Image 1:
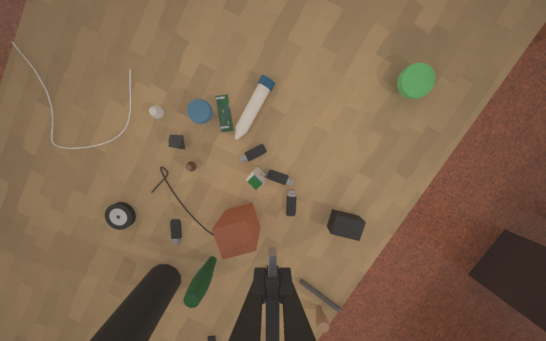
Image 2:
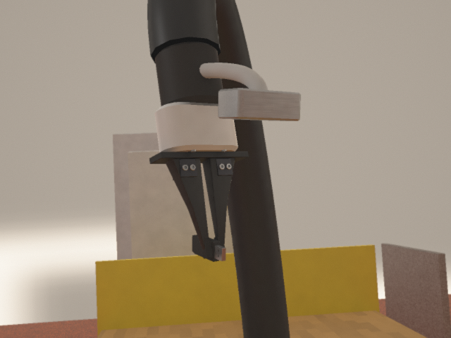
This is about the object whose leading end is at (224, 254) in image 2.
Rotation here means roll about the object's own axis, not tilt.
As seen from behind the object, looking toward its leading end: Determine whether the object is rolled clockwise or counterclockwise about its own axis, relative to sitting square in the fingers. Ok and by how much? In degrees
0°
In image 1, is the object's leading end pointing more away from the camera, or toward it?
toward
